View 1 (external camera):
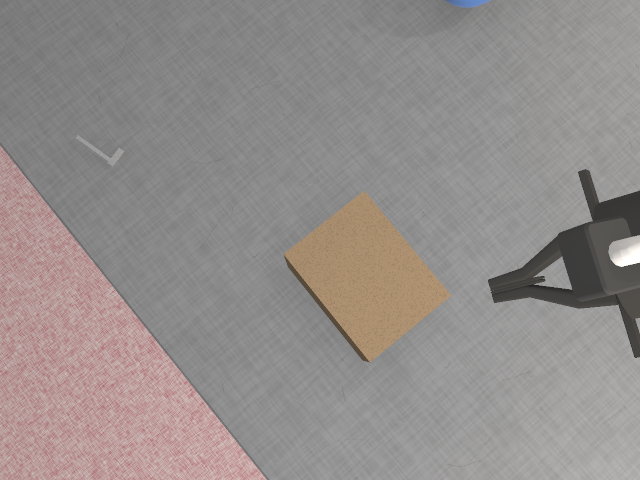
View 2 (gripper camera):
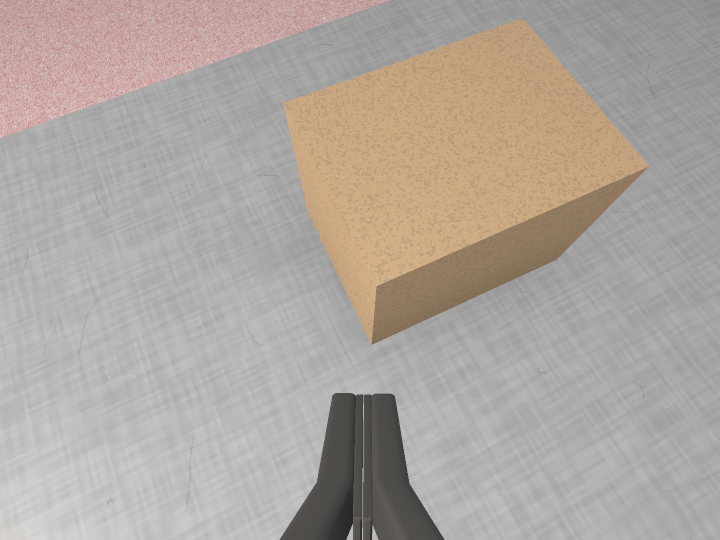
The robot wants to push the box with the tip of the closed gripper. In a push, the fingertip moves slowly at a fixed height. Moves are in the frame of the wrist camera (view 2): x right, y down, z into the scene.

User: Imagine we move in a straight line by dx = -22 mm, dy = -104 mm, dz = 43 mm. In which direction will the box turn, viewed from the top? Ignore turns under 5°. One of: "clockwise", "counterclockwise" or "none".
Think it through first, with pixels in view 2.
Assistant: The push goes from (363, 416) to (307, 116).
In view 2, it goes mostly up.
The center of mass is at (441, 193). Projected to the push's height, it's at (452, 157).
The push's line passes left of the center of mass.
Pushing up, left of the center of mass, turns it clockwise.
Answer: clockwise

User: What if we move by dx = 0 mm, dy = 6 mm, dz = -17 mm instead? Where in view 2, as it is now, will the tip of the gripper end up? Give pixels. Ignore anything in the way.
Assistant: (363, 461)

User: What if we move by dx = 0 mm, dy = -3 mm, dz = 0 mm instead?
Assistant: (362, 406)
